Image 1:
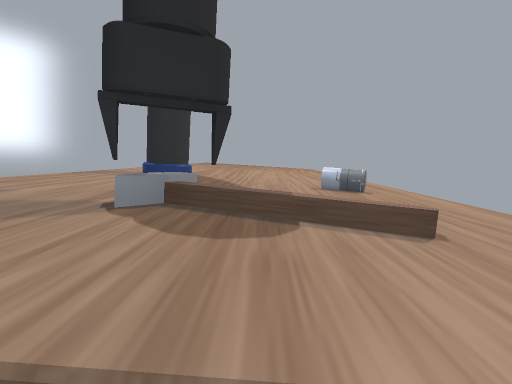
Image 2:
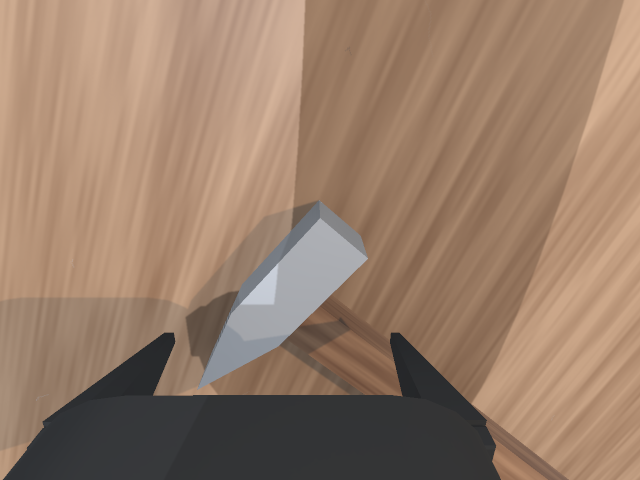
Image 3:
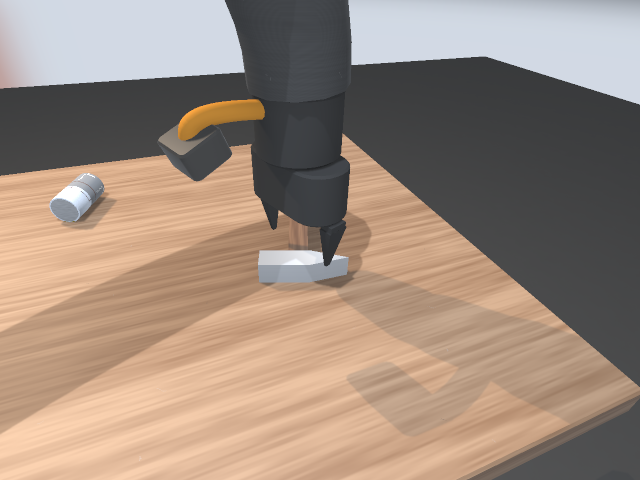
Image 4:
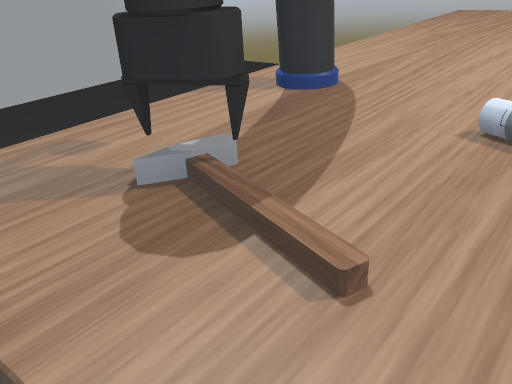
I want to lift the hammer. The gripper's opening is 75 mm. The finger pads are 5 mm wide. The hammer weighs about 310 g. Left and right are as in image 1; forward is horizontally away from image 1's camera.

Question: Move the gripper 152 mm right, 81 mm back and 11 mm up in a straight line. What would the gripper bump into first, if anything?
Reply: Nothing
